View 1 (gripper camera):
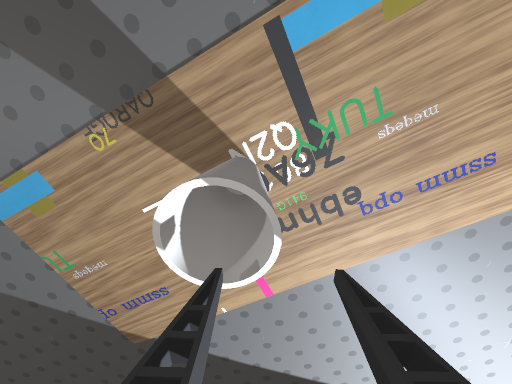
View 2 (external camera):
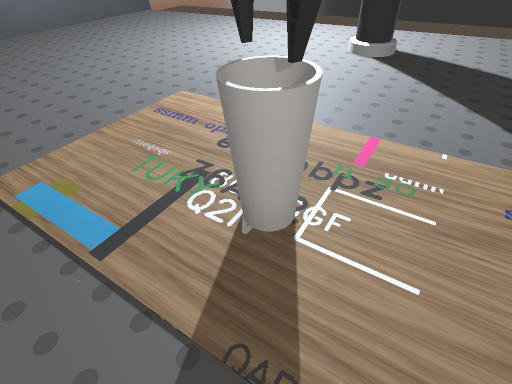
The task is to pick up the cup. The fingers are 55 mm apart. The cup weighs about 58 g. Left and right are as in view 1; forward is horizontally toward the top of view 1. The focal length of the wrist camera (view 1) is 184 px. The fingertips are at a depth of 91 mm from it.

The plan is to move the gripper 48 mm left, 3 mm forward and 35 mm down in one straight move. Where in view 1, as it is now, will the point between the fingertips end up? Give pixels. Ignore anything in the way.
[200, 230]

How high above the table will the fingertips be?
80 mm

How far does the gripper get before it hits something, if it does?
About 15 mm

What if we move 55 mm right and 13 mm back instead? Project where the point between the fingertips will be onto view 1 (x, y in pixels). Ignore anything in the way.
[385, 295]

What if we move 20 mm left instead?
[237, 274]
